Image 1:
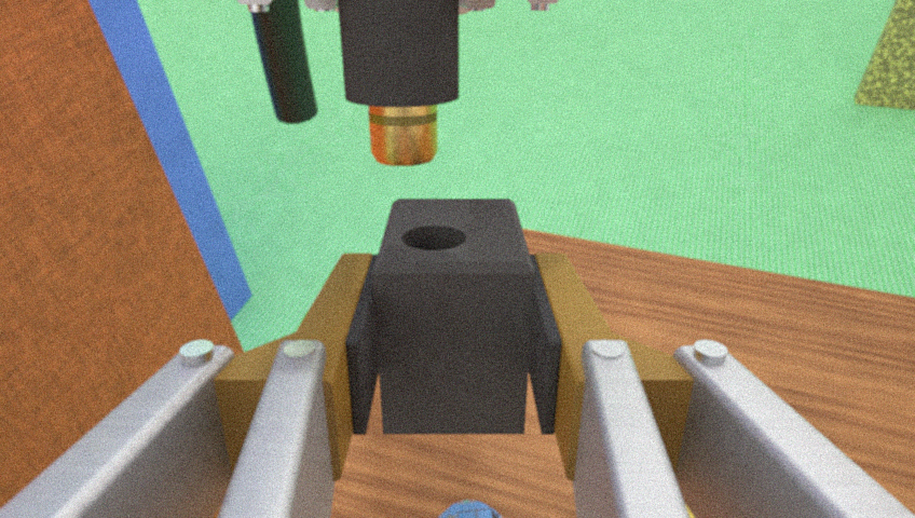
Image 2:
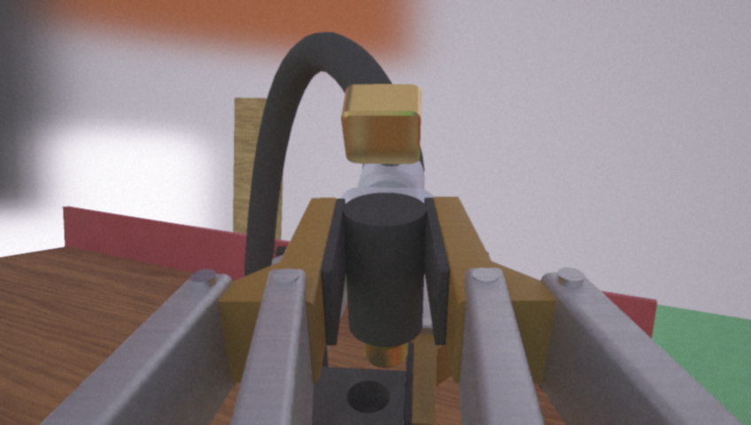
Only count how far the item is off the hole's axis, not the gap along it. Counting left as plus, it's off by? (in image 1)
5.5 mm
